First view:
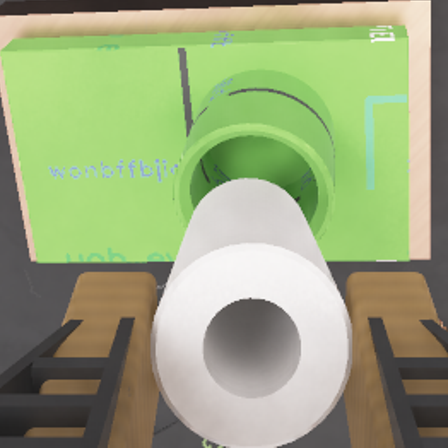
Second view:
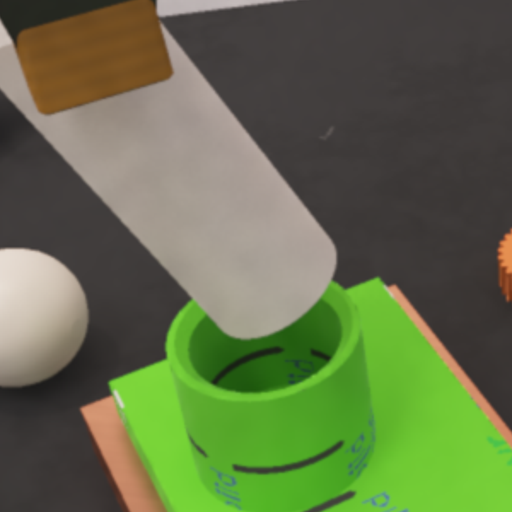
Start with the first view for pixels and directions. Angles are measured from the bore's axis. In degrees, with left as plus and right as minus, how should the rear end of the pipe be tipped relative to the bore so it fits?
+2°
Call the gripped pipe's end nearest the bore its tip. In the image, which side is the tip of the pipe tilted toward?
Left
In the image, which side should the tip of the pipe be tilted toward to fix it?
Right
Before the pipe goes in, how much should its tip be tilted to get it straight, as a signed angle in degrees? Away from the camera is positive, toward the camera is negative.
-23°
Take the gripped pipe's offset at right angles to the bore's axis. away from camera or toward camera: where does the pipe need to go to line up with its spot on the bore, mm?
toward camera, 3.3 mm
